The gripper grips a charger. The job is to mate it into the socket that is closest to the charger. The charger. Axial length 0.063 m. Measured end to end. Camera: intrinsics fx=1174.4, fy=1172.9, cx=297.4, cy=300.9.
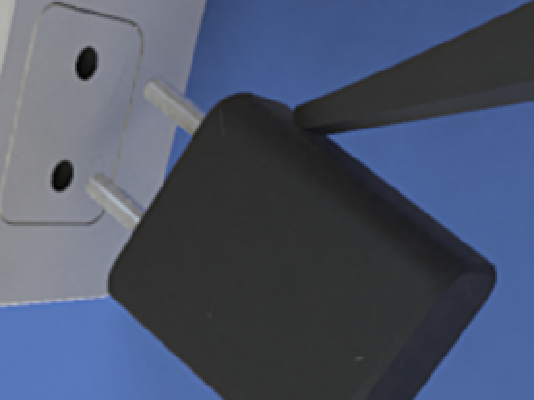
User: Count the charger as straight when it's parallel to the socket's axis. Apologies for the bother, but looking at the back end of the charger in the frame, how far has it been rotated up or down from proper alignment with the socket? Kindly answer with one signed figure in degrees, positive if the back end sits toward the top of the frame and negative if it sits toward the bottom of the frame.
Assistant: -19°

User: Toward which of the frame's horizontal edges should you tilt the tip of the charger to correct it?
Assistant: Toward the bottom edge

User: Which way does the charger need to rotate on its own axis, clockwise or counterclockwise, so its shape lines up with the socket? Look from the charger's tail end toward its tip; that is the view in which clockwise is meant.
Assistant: counterclockwise

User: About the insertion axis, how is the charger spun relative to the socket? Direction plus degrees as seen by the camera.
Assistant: CW 3°
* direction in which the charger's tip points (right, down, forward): [-0.71, -0.61, 0.36]

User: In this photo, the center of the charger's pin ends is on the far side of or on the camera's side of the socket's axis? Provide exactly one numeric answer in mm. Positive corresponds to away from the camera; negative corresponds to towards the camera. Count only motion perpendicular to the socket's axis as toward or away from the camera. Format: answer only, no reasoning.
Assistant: 3.6

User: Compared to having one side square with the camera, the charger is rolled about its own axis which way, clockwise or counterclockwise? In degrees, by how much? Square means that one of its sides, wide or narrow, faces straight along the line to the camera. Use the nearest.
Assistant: counterclockwise, 16°
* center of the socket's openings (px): (74, 120)
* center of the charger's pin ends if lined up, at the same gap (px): (110, 131)
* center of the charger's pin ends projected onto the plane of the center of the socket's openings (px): (87, 123)
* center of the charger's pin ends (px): (122, 134)
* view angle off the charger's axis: 57°
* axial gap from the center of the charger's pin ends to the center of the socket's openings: 7.5 mm
